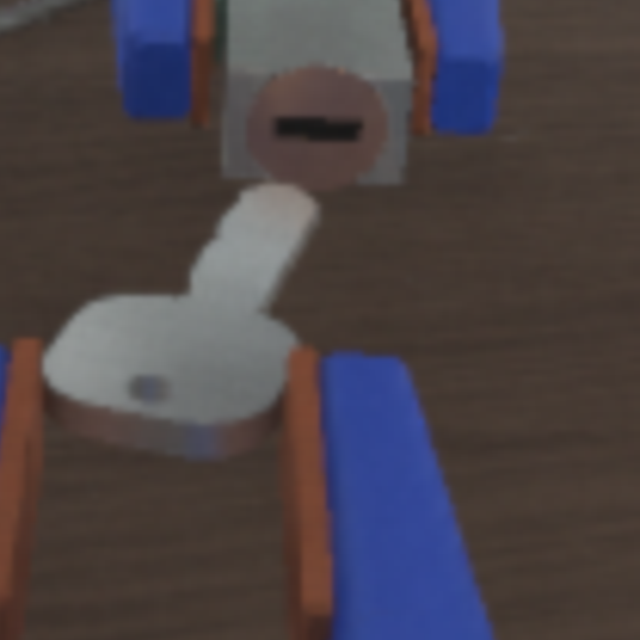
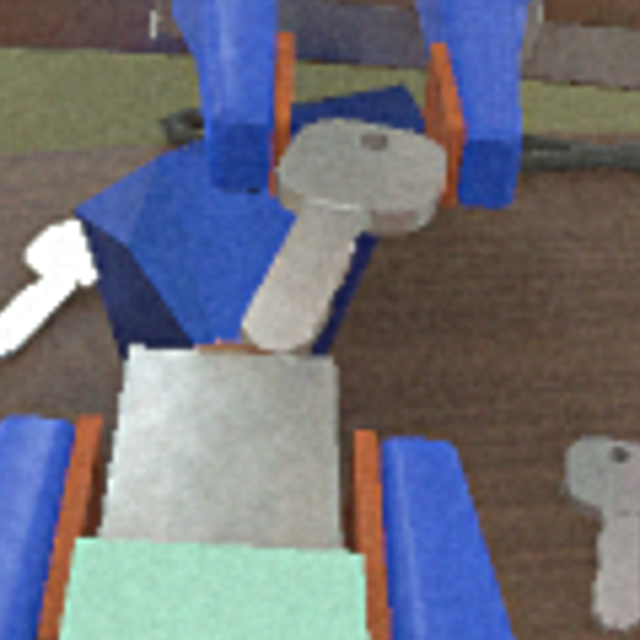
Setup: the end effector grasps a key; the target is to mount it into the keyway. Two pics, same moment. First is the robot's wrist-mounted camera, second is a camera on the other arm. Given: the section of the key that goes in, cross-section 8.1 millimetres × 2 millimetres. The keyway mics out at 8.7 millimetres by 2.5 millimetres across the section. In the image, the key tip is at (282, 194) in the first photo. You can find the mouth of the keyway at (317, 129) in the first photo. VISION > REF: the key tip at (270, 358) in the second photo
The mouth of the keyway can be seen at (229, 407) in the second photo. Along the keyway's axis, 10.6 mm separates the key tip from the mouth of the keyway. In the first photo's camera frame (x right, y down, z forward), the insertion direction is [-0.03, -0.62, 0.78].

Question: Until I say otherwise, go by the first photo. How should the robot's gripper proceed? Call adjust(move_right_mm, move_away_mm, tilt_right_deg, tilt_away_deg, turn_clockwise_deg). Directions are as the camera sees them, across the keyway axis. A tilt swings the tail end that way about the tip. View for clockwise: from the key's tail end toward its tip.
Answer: adjust(3.8, -0.8, 15, 9, 0)
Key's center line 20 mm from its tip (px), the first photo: (225, 285)
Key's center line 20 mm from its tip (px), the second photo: (326, 247)
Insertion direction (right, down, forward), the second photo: [0.00, 0.63, -0.77]
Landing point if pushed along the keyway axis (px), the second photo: (269, 422)
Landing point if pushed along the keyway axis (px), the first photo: (279, 139)
